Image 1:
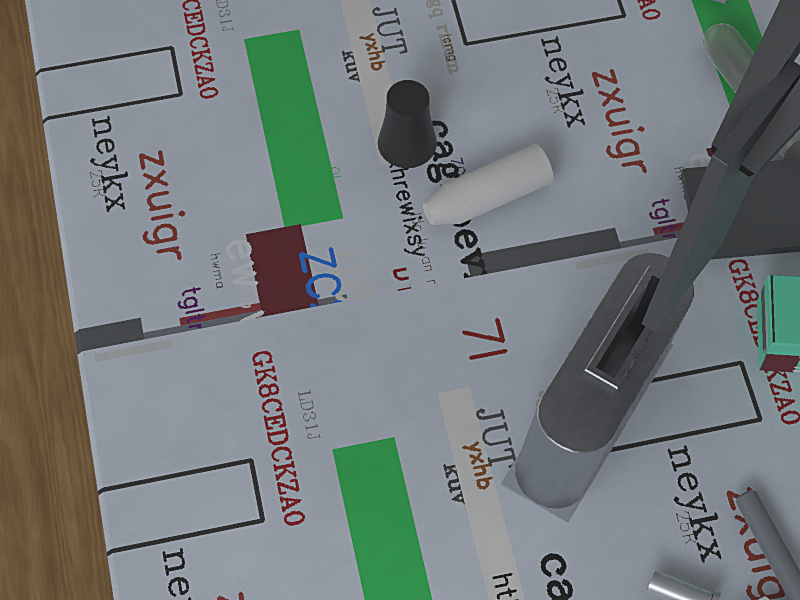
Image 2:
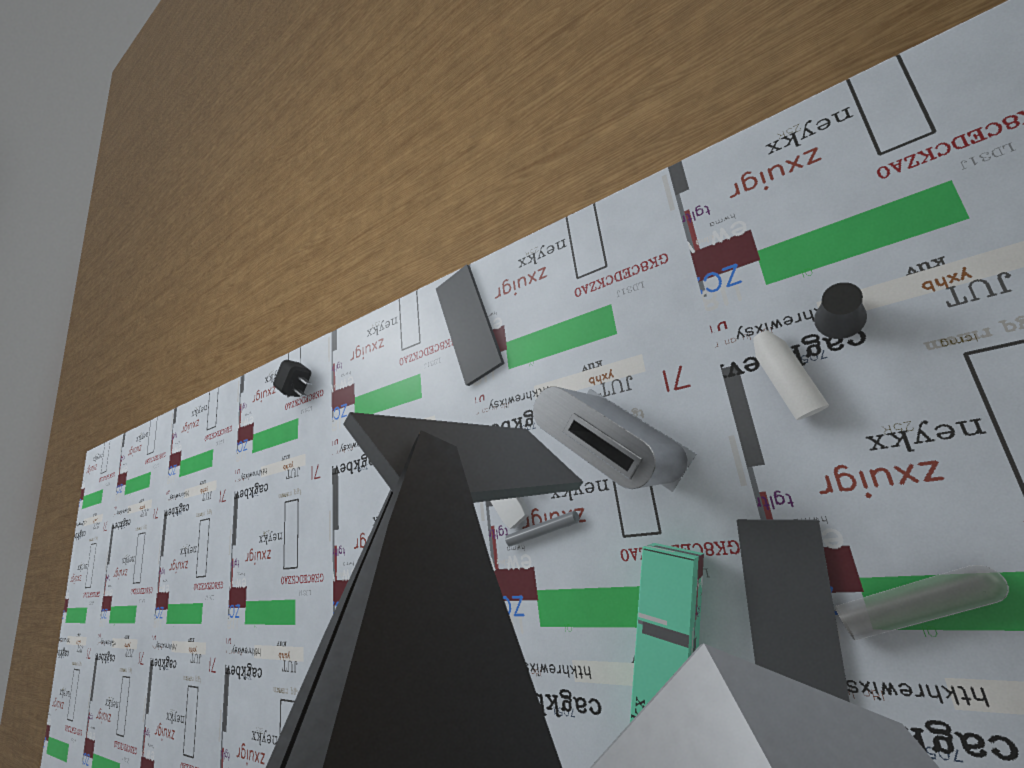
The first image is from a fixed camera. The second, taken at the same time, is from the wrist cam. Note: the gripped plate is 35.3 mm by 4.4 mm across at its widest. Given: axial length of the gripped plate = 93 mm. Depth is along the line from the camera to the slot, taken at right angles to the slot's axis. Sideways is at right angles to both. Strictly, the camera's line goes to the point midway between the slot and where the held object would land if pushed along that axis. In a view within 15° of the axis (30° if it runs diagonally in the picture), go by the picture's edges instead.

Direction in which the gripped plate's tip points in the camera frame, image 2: [0.57, 0.13, 0.81]
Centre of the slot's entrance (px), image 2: [599, 444]

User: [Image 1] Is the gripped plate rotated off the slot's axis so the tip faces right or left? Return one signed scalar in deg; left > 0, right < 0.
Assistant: -1

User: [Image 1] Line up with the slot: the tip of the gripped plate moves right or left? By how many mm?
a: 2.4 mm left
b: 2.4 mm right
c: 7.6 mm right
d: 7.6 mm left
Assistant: d

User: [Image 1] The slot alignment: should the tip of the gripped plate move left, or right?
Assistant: Left

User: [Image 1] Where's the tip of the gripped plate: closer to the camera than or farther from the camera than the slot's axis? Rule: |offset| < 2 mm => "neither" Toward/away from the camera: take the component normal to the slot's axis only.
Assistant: neither

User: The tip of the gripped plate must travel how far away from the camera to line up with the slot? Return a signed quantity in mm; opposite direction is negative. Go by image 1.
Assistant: 1.0
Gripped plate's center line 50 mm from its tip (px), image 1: [719, 199]
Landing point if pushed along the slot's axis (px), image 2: [591, 457]
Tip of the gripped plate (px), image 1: [681, 284]
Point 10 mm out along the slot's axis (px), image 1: [639, 312]
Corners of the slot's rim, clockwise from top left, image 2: [573, 419], [634, 460], [627, 471], [567, 430]
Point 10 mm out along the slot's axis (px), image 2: [590, 444]

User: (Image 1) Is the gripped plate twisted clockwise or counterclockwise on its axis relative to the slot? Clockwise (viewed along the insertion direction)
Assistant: Clockwise

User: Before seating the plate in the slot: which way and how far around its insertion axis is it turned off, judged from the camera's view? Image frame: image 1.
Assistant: clockwise 6°
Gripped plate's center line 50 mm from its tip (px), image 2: [478, 458]
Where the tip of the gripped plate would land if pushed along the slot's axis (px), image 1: [654, 338]
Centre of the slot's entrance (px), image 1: [633, 325]
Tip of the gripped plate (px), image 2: [551, 458]
